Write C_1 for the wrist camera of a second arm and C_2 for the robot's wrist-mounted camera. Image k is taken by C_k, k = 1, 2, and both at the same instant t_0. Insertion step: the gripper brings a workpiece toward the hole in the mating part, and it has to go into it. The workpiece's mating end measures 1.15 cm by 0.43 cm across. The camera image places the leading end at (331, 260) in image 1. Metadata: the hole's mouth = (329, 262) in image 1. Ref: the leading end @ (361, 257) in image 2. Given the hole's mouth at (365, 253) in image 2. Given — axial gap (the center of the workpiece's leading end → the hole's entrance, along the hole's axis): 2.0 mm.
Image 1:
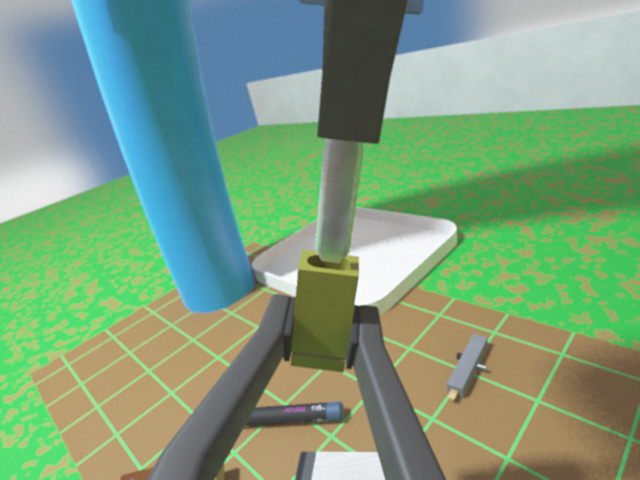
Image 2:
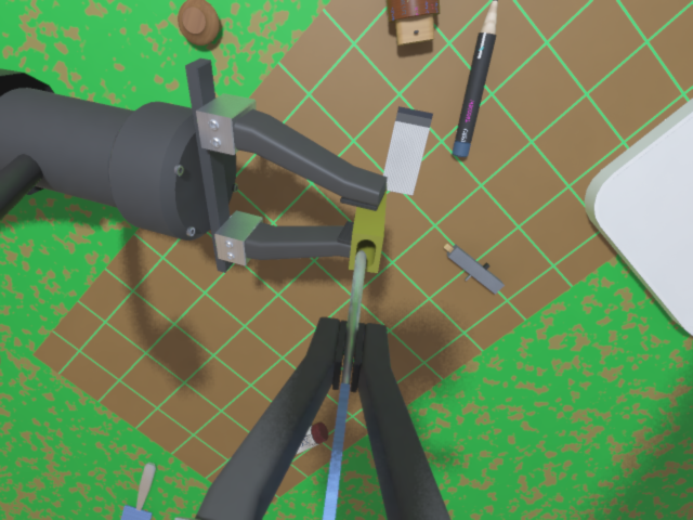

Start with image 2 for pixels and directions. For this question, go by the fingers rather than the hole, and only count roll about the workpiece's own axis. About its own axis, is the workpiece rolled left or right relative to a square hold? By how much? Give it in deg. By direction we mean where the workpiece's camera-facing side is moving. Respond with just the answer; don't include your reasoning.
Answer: 0°

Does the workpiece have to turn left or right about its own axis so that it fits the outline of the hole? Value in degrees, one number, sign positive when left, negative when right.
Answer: 0

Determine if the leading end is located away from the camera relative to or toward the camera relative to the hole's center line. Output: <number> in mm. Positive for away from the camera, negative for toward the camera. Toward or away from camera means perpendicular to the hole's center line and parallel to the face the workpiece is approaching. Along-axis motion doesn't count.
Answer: 0

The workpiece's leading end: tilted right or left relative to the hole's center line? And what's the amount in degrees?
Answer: 0°
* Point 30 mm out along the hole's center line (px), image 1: (339, 178)
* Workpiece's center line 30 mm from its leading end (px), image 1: (341, 174)
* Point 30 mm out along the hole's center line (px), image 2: (359, 304)
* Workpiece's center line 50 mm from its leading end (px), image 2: (349, 350)
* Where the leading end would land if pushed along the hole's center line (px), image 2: (361, 254)
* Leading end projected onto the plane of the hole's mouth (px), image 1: (330, 265)
